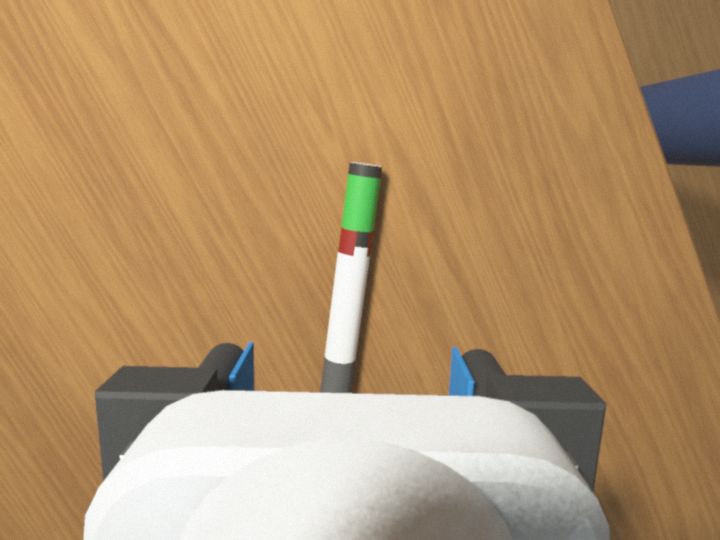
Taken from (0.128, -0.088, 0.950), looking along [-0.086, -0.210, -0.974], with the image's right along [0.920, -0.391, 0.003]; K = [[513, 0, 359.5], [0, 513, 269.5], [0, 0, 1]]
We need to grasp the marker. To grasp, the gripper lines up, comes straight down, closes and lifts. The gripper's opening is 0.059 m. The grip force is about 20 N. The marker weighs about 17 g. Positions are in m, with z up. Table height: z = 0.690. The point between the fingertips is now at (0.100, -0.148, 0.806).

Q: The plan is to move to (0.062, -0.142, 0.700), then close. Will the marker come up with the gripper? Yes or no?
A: No

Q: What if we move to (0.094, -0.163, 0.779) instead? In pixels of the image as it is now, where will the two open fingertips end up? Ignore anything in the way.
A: (271, 382) and (434, 386)

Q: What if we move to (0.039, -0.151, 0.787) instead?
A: (110, 421) and (279, 425)
